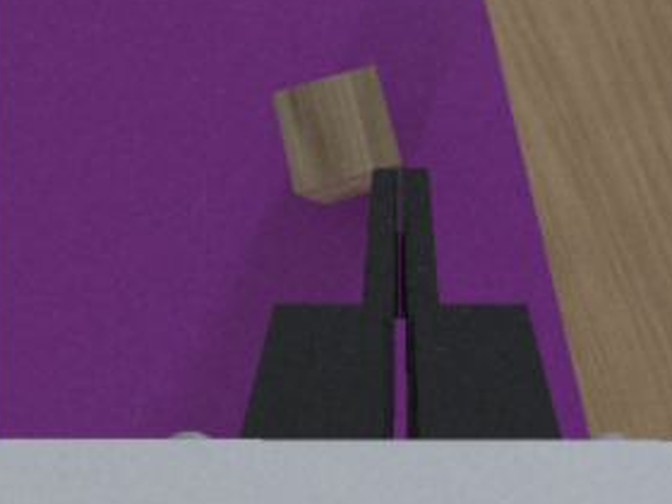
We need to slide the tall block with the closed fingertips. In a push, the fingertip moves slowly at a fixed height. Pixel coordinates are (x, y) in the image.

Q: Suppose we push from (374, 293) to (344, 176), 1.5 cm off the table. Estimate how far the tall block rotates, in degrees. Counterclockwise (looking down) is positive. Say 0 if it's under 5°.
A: -20
